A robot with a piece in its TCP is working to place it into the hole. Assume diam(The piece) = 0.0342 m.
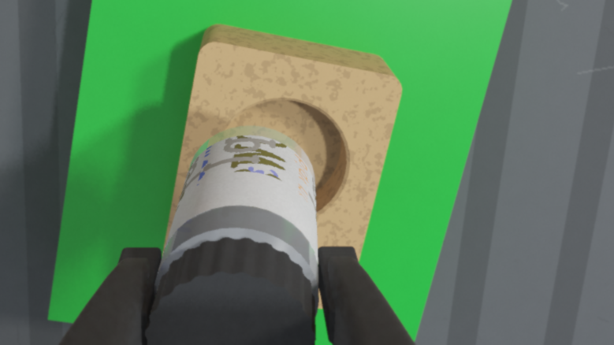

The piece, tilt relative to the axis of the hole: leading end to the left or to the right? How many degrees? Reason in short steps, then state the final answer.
Leading end at [251, 180]
50 mm back along its center line: [237, 289]
If it were straight, that would be at [253, 271]
The difference has a component of 17.8 px to the left
At about 4.79 px/mm, that's 17.8 / 4.79 = 3.7 mm
Its back end leans asin(3.7 / 50) = 4° that way, so its leading end points to the right
So: right, 4°
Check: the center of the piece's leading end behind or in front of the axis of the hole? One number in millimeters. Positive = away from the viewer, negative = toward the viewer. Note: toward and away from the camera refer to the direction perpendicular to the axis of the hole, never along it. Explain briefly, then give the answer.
Leading end at [251, 180], hole at [281, 164]
Gap along the axis ≈ 44.9 mm
Pushed straight in, it lands at [250, 128]
Its miss has a component of 38.1 px toward the viewer
Scale that way ≈ 2.87 px/mm
Offset = 38.1 / 2.87 = 13.3 mm
So: -13.3
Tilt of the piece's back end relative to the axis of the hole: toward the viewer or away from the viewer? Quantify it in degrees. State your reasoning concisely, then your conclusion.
If it were straight, the piece would be seen about 22° from end-on
It's seen about 28° from end-on
Its back end leans 28 - 22 = 6° away from the viewer, so its leading end points toward the viewer
So: away, 6°
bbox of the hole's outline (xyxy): [214, 100, 346, 224]
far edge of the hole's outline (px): [285, 224]
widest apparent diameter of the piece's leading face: 112 px
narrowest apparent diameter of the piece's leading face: 99 px
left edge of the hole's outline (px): [215, 169]
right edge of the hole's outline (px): [346, 158]
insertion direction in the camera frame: [-0.10, -0.29, 0.95]
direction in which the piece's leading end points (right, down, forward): [-0.03, -0.37, 0.93]
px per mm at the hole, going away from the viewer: 2.8
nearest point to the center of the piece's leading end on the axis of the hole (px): [288, 222]
